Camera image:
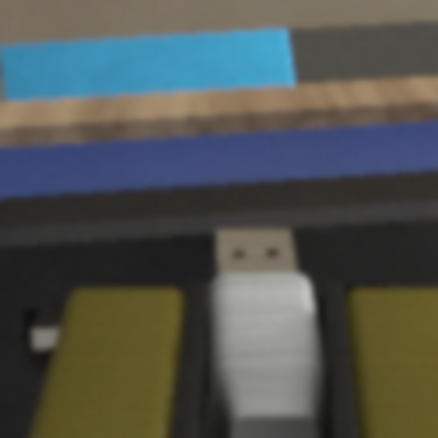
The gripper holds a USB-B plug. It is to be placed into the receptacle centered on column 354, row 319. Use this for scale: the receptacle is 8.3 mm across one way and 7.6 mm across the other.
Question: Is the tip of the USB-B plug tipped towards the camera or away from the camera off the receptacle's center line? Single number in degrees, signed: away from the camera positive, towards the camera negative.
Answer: -11.0

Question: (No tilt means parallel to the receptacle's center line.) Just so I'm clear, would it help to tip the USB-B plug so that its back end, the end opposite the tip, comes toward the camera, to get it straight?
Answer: Yes
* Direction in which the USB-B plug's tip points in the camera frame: [-0.06, -0.25, 0.97]
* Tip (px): (252, 258)
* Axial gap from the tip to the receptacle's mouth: 7 mm

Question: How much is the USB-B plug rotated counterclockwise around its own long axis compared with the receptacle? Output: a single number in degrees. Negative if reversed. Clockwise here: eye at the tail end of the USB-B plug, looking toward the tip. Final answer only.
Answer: -2.9
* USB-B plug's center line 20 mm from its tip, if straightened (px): (262, 322)
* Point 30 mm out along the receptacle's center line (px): (390, 429)
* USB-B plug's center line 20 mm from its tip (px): (263, 360)
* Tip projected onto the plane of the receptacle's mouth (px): (249, 239)

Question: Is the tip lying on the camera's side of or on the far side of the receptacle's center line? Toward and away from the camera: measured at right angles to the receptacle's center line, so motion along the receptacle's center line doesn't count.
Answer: Camera's side

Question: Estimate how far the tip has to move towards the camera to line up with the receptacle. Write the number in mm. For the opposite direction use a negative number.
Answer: -12
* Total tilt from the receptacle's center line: 11.2°
